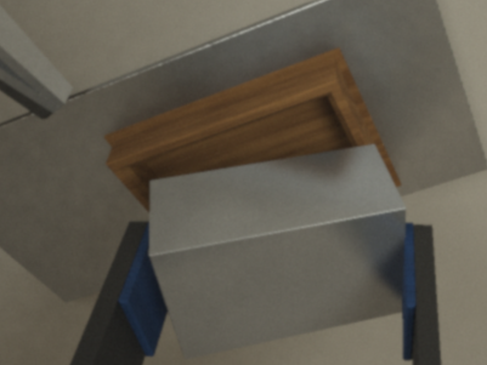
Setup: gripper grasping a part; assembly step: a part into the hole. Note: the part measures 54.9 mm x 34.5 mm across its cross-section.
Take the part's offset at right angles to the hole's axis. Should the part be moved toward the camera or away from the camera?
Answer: away from the camera

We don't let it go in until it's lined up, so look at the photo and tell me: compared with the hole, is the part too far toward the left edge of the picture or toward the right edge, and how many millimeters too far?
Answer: Toward the right edge, 5.0 mm

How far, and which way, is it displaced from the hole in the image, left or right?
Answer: 5.0 mm right

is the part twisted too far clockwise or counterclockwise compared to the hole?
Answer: clockwise

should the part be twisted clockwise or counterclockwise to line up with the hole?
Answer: counterclockwise

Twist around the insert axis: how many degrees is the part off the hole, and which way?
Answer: 20°, clockwise

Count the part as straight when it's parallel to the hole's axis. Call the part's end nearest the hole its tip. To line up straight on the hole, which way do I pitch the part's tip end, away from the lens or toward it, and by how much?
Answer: Toward the lens, 6°

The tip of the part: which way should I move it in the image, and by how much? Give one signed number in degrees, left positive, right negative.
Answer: -10°

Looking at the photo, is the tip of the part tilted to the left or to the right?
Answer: To the left.
